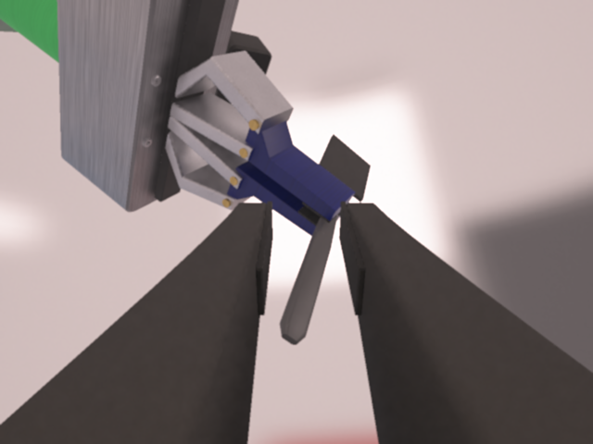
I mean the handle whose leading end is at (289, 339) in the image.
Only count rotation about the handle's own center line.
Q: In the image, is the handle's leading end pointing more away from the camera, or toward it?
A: Toward
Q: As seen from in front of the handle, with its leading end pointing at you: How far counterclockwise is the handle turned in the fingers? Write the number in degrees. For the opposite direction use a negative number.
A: -15
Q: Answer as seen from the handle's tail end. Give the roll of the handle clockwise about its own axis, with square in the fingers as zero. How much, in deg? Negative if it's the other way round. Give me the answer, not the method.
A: -15
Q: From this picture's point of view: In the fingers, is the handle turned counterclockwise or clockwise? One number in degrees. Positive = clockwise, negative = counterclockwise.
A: 15
